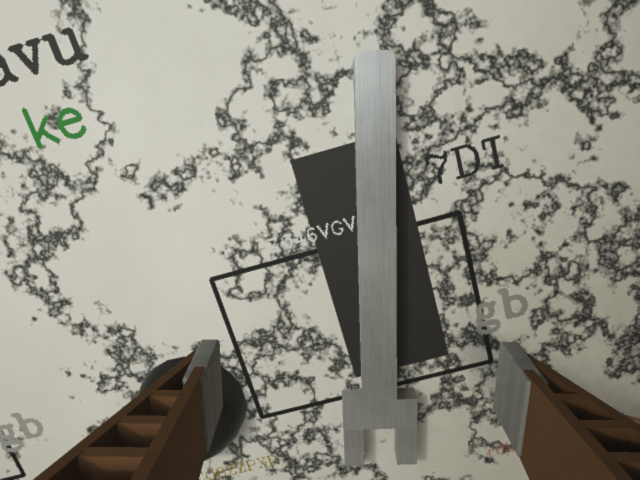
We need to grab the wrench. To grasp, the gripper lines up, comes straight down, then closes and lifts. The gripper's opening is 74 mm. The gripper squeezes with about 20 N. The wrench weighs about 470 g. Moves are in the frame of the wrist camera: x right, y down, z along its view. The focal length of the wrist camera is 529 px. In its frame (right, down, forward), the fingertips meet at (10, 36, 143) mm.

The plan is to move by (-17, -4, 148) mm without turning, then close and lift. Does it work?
No.

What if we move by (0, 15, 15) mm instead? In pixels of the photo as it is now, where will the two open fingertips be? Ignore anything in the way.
(231, 411) and (478, 413)

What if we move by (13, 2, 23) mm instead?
(275, 360) and (511, 362)
